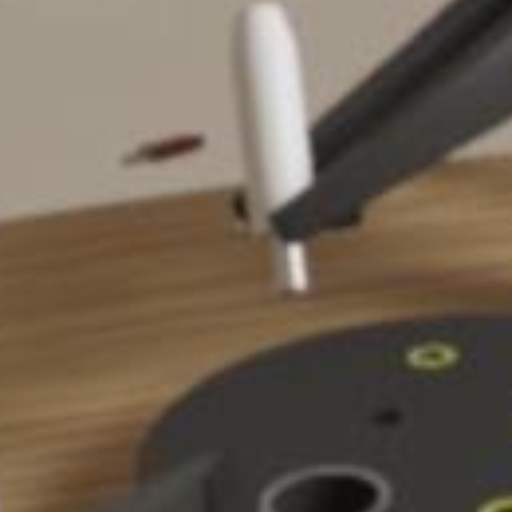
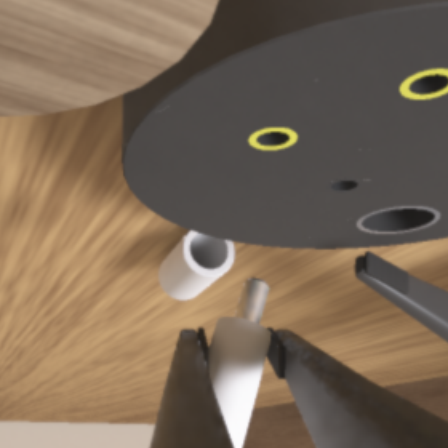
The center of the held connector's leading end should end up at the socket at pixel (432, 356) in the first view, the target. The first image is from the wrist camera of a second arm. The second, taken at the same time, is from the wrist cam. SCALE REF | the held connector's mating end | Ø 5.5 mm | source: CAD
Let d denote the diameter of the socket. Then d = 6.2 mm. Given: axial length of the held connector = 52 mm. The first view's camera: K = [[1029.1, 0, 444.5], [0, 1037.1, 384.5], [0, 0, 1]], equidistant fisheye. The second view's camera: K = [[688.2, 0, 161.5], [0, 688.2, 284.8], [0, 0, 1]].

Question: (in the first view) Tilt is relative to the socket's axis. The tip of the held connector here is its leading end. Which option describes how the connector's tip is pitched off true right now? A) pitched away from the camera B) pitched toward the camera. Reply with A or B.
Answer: B
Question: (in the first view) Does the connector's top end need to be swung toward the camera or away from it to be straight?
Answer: The top end needs to be swung toward the camera.
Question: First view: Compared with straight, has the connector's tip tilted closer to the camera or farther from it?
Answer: Closer to the camera.
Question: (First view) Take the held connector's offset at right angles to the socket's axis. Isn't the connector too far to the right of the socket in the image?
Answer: No
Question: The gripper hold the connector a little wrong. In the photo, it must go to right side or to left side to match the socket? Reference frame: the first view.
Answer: Right side
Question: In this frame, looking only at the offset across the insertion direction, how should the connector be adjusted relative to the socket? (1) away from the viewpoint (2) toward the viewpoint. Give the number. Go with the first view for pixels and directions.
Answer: 1
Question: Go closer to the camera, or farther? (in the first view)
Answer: Farther.
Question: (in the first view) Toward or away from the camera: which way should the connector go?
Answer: Away from the camera
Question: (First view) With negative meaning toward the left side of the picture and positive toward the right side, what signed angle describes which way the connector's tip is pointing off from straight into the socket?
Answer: +3°
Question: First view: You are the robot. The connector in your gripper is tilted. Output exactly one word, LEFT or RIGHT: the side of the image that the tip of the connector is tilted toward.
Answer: RIGHT
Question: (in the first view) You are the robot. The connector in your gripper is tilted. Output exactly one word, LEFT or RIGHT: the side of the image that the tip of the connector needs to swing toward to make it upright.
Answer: LEFT
